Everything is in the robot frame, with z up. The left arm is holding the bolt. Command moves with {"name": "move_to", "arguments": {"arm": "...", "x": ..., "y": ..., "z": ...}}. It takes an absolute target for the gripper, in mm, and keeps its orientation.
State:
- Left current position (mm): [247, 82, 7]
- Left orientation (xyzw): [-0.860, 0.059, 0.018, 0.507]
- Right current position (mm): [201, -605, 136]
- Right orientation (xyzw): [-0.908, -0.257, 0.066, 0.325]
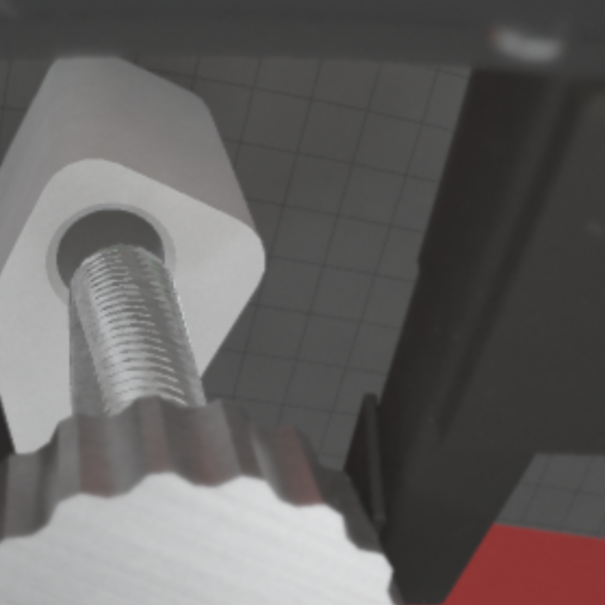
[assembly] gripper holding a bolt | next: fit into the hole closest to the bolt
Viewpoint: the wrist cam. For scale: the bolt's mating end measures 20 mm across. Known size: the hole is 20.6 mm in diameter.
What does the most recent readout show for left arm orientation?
[-0.860, 0.059, 0.018, 0.507]
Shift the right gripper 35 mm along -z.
{"name": "move_to", "arguments": {"arm": "right", "x": 201, "y": -605, "z": 101}}
